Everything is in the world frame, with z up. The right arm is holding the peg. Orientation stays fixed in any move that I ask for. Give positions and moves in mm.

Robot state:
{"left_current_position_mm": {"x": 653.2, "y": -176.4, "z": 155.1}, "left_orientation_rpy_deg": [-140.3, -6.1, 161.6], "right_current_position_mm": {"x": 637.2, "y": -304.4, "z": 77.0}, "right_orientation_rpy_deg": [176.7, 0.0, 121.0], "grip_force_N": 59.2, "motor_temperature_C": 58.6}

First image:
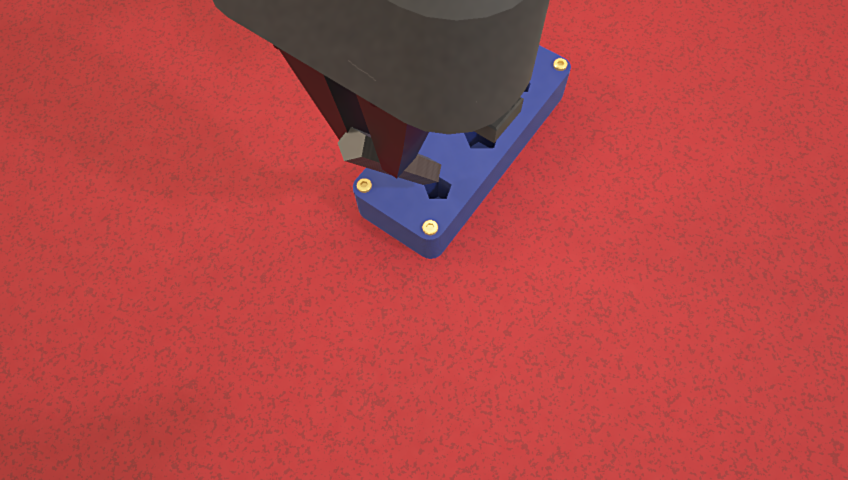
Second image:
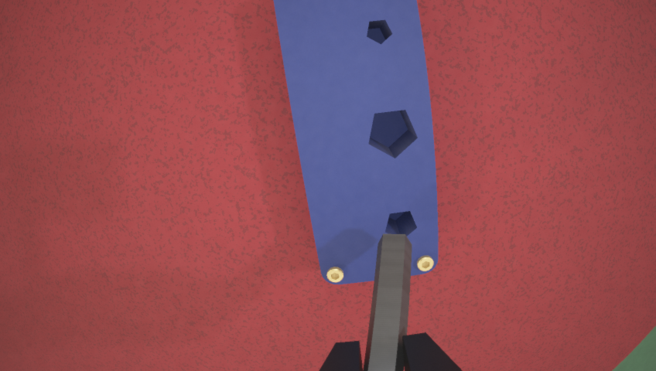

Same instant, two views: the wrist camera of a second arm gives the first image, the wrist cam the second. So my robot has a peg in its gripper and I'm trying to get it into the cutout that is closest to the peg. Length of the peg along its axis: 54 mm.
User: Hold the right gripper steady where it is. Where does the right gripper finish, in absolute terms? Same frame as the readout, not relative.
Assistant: {"x": 637.2, "y": -304.4, "z": 77.0}
